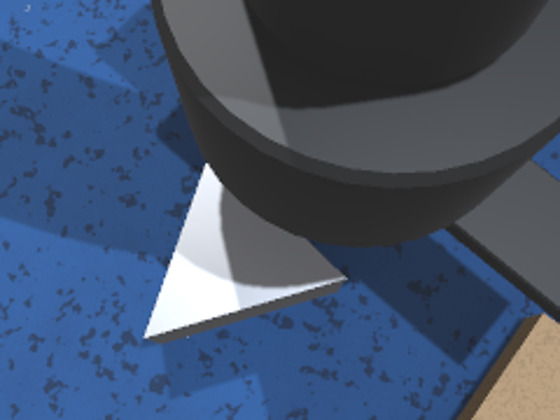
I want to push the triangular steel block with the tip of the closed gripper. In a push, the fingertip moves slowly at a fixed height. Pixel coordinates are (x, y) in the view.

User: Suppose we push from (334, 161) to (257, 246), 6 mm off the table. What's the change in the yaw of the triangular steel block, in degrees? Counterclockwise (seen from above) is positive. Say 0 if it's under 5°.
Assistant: 0
